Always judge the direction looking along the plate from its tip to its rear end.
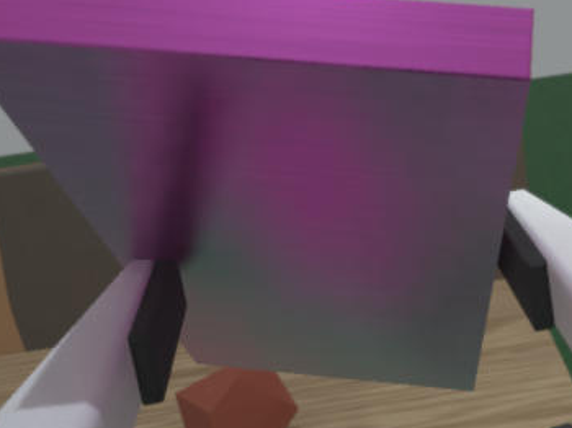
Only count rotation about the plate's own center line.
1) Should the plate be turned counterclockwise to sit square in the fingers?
No
